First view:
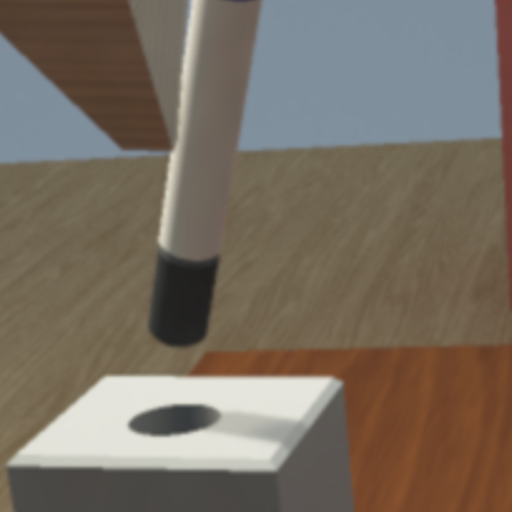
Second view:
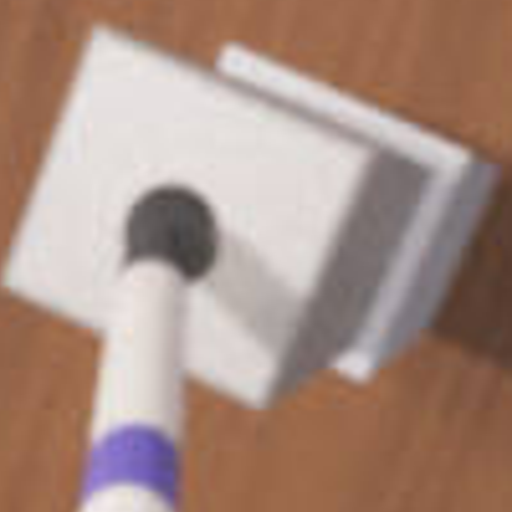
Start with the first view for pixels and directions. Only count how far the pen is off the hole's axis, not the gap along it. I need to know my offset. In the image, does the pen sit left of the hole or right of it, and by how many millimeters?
Right of it, 1.4 mm
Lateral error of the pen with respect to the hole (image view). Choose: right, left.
Right
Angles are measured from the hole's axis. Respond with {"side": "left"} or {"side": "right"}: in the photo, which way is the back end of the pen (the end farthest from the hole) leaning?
{"side": "right"}
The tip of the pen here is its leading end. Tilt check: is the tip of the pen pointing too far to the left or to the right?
left
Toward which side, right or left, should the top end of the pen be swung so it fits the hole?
left
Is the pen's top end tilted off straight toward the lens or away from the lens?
Toward the lens, 20 degrees.
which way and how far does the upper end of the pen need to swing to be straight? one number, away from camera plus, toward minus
+20°
